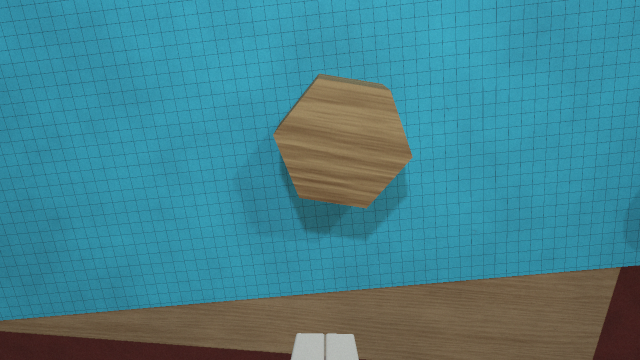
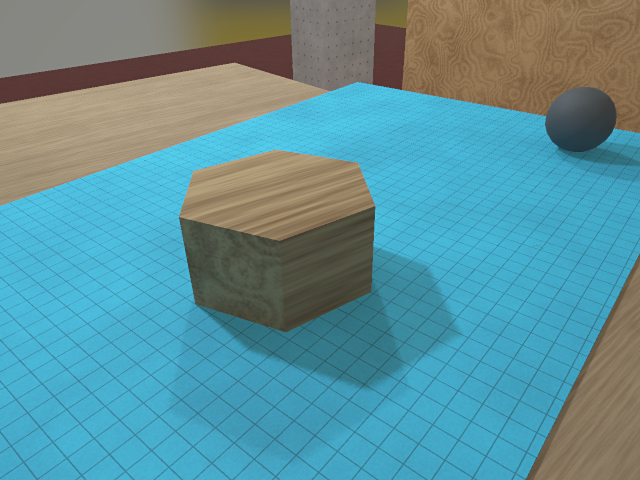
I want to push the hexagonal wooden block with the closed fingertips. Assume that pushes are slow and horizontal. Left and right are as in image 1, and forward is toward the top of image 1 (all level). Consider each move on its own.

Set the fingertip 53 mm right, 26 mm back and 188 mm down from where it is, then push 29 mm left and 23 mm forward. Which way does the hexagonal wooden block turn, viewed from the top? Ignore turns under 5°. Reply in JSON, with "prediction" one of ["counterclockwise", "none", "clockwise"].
{"prediction": "none"}

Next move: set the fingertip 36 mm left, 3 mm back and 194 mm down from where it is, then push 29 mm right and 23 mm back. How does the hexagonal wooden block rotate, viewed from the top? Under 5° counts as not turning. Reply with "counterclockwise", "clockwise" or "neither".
counterclockwise

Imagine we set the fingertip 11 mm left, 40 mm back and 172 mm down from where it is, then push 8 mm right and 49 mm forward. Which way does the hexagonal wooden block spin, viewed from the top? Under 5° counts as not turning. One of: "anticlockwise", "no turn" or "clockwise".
clockwise
